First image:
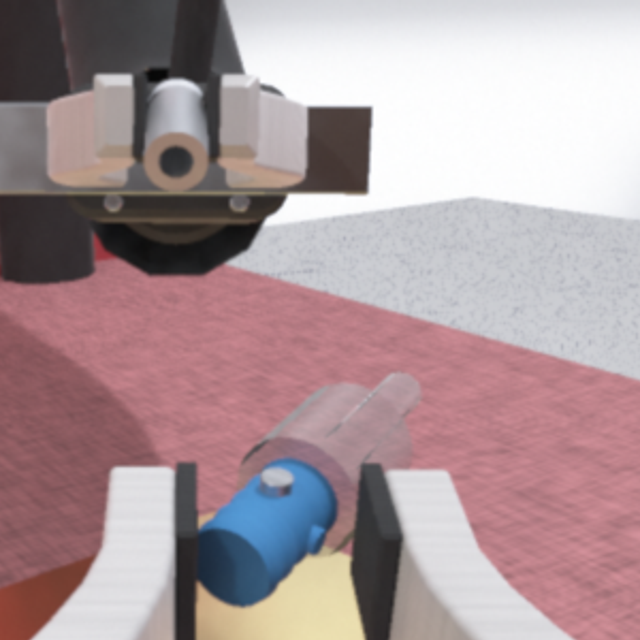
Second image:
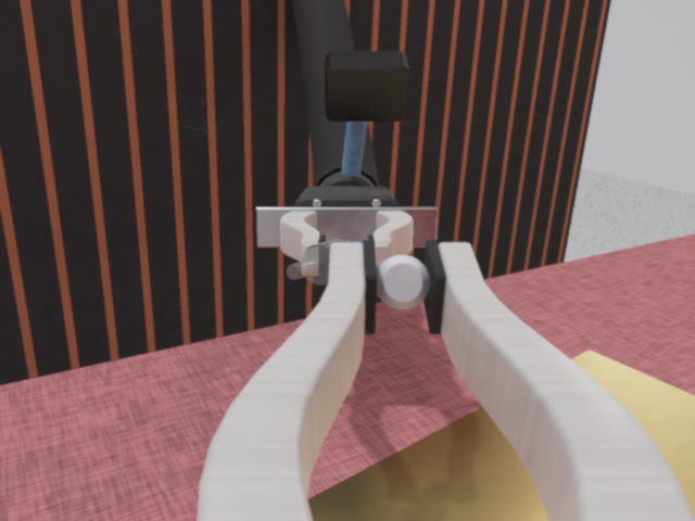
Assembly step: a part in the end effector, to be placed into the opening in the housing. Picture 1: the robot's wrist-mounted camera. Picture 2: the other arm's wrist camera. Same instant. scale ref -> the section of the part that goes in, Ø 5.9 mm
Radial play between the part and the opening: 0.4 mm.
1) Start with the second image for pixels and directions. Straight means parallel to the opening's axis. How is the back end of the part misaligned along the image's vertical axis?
Tilted up
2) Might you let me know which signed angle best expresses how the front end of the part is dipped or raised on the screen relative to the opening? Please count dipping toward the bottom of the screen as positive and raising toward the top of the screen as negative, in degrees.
+10°
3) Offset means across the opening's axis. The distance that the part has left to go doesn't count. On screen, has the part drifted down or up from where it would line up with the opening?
Up
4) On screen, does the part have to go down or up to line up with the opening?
Down
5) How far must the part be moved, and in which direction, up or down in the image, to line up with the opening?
2 mm down
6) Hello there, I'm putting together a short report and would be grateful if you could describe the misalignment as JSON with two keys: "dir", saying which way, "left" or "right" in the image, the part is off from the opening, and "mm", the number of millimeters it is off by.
{"dir": "left", "mm": 33}
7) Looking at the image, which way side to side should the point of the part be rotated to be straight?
Right
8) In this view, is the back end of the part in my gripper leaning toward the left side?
No
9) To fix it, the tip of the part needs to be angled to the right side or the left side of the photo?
It needs to be angled to the right side.
